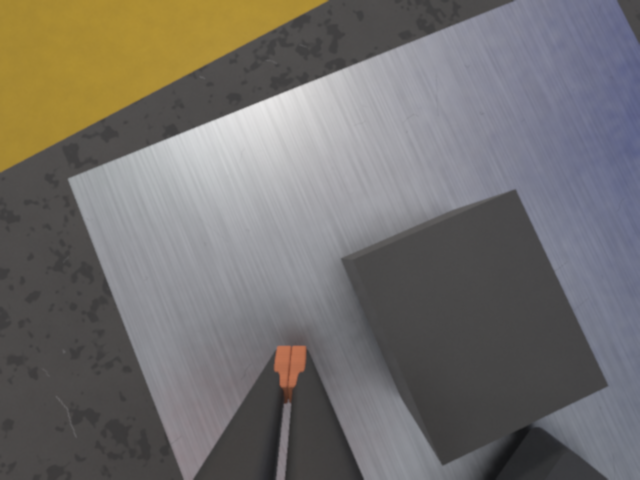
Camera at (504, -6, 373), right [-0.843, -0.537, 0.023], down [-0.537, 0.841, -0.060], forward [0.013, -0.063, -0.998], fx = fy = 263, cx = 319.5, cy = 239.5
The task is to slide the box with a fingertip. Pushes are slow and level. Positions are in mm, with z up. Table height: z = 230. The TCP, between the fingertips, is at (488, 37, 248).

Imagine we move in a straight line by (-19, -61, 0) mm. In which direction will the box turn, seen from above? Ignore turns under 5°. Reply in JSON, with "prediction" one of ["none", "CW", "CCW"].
{"prediction": "CW"}

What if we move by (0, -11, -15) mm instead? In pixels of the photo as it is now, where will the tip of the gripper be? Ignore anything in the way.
(306, 325)

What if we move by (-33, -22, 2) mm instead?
(378, 353)

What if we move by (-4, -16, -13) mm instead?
(316, 321)

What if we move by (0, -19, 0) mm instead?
(314, 317)

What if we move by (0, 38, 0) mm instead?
(247, 426)
